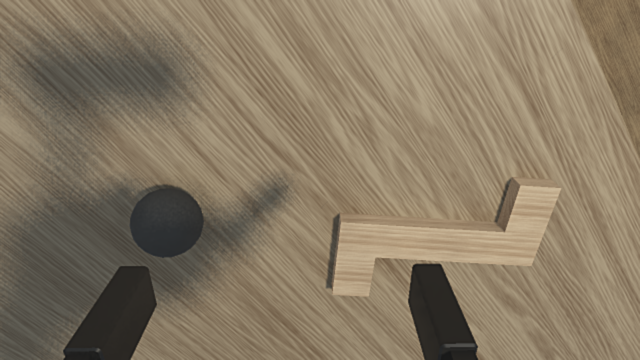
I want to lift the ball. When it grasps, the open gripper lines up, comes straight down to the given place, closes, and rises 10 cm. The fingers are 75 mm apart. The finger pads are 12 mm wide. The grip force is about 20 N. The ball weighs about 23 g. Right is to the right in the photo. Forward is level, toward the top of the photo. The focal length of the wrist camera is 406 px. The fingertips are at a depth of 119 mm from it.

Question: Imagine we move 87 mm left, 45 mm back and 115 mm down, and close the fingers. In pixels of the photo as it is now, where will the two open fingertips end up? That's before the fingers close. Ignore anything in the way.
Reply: (89, 213) and (215, 212)

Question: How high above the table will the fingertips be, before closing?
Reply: 25 mm

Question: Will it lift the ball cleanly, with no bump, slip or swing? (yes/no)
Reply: yes
